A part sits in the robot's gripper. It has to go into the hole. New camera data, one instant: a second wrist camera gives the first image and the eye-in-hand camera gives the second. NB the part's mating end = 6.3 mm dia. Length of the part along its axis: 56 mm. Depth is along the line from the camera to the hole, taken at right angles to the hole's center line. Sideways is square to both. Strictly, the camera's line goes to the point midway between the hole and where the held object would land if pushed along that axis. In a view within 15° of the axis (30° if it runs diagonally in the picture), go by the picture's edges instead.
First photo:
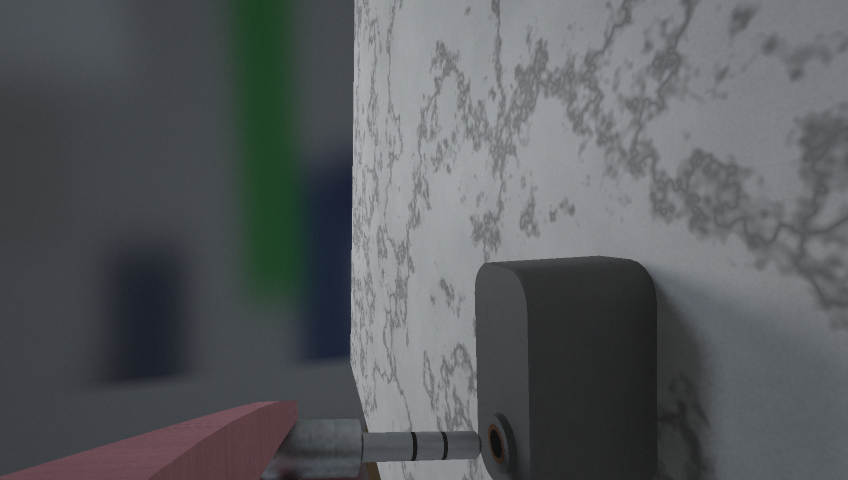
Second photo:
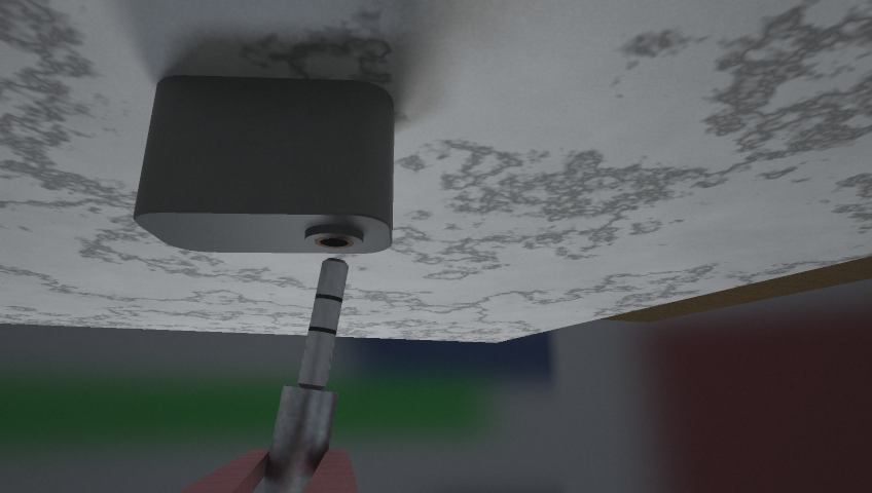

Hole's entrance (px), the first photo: x=496, y=443
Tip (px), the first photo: x=478, y=444
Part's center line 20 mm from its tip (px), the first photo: x=399, y=446
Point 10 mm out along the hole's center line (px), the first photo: x=457, y=450
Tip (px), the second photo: x=336, y=260
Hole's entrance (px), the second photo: x=334, y=242
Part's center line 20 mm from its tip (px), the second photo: x=320, y=344
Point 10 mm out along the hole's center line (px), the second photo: x=332, y=283
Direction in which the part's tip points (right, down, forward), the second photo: [0.13, -0.95, 0.29]
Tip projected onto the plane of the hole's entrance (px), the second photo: x=337, y=244
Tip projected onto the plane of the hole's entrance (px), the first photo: x=492, y=442
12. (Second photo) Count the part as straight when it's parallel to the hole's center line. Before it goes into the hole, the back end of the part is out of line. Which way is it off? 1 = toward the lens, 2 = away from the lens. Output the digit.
2
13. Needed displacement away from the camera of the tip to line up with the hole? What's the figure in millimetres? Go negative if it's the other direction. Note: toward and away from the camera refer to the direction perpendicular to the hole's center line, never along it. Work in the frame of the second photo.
-2
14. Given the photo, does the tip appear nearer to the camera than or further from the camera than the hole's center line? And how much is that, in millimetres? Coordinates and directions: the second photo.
2 mm further
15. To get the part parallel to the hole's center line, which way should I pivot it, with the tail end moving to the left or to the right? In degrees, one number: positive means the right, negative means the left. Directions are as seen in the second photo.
8
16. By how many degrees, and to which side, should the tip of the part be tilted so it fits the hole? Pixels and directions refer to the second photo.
8° to the left
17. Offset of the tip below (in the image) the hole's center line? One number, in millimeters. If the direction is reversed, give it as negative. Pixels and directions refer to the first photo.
0
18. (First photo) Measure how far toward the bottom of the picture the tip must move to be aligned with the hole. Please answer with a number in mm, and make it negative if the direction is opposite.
0
